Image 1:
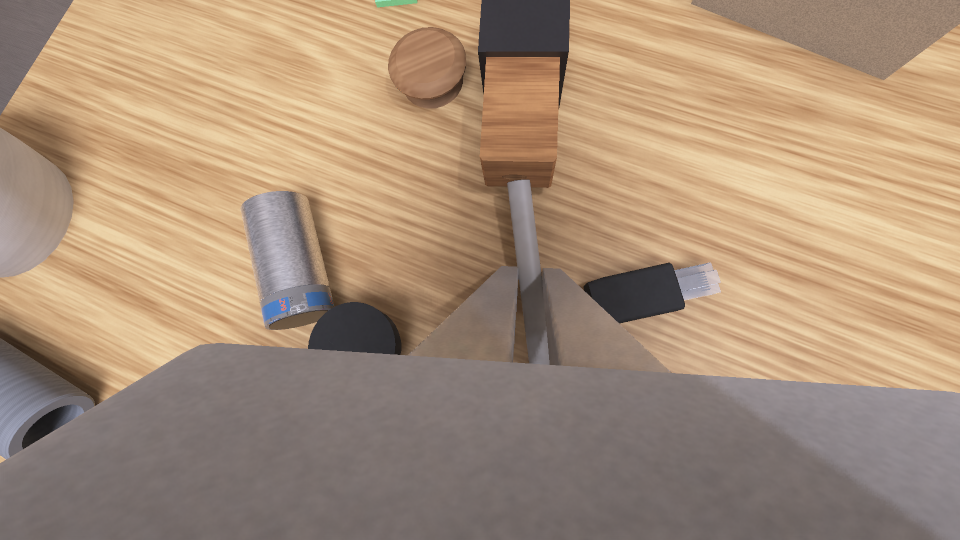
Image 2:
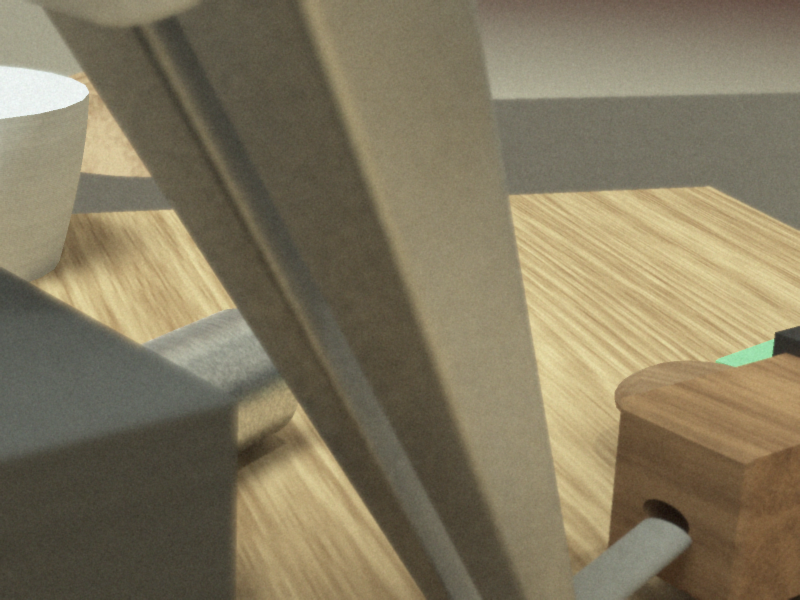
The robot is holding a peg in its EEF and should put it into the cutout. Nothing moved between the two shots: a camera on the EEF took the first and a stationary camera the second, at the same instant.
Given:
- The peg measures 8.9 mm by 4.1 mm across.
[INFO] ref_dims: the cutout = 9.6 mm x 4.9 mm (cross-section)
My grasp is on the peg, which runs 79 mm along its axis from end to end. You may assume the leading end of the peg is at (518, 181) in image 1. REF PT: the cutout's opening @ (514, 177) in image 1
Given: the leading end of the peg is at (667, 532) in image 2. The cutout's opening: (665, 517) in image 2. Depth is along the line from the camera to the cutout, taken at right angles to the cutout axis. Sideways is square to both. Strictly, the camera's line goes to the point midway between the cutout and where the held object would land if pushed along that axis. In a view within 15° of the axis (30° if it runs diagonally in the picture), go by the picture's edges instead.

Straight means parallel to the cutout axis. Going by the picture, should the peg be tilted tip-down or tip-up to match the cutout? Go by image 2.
tip-down

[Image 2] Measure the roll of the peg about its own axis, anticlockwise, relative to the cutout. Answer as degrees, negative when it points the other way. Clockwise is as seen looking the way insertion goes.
0

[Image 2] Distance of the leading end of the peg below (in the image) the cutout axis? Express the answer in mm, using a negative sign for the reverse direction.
2.1

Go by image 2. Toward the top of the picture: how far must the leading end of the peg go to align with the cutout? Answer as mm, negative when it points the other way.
2.1

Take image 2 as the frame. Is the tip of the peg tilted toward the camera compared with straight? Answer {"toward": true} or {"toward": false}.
{"toward": false}

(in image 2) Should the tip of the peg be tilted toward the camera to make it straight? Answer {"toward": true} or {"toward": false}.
{"toward": true}
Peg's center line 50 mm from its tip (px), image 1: (534, 309)
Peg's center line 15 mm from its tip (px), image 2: (609, 579)
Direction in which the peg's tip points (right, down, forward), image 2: [0.67, -0.37, 0.64]
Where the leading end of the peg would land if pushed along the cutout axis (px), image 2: (671, 530)
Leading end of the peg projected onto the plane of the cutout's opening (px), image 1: (518, 178)

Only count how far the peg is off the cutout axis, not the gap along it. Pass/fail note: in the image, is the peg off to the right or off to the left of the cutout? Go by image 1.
Off to the right

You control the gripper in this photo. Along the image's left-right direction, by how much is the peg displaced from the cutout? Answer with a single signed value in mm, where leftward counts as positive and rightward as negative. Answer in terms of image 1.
-1.5 mm
